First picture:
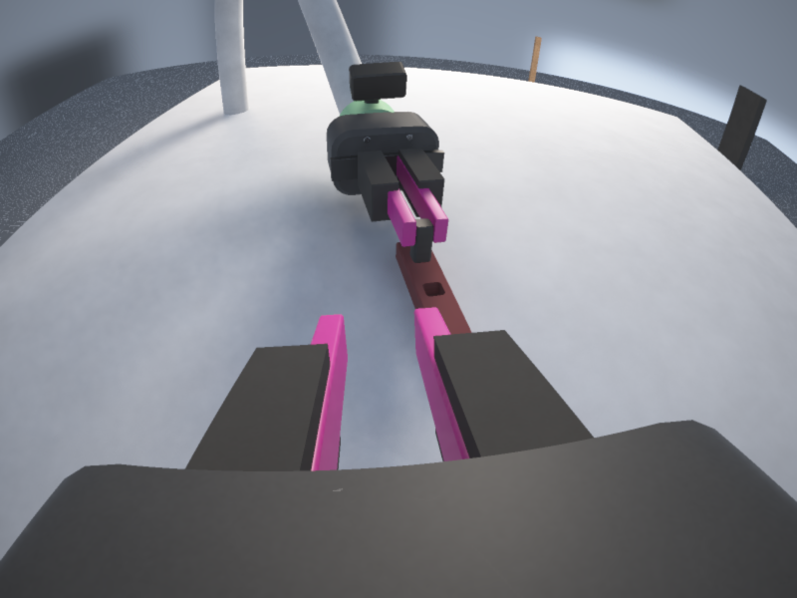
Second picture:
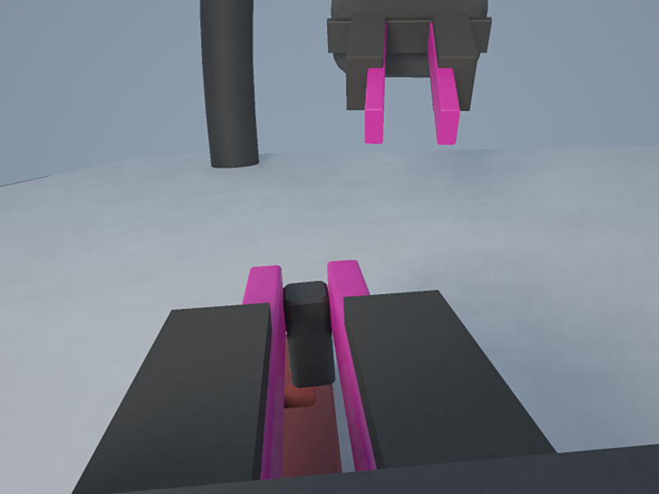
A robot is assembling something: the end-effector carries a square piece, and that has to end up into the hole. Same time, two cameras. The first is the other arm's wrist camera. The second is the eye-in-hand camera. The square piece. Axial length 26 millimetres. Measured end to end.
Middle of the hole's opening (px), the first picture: (433, 289)
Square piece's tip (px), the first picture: (420, 258)
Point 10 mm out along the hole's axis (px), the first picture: (435, 277)
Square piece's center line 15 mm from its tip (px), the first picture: (421, 238)
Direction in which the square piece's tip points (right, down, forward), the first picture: [-0.04, 0.79, 0.61]
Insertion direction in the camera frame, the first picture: [-0.04, 0.73, 0.69]
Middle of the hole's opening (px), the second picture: (294, 395)
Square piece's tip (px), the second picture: (313, 375)
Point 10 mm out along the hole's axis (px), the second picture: (292, 367)
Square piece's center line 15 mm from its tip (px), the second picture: (308, 328)
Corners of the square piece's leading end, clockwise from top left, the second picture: (294, 366), (330, 363), (333, 384), (295, 388)
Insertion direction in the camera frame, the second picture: [0.05, 0.96, 0.28]
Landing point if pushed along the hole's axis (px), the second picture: (316, 422)
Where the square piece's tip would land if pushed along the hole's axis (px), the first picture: (418, 276)
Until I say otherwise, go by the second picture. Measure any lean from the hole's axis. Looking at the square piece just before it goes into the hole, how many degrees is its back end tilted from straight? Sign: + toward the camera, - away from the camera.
+5°
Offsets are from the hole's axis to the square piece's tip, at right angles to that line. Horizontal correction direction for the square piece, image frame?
left
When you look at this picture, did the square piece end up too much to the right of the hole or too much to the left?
right
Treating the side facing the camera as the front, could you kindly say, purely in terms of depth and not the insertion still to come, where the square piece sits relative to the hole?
In front of it
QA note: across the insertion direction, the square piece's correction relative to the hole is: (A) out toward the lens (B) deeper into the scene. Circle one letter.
B
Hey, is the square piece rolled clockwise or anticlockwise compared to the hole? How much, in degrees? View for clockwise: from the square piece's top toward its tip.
Anticlockwise, 1°
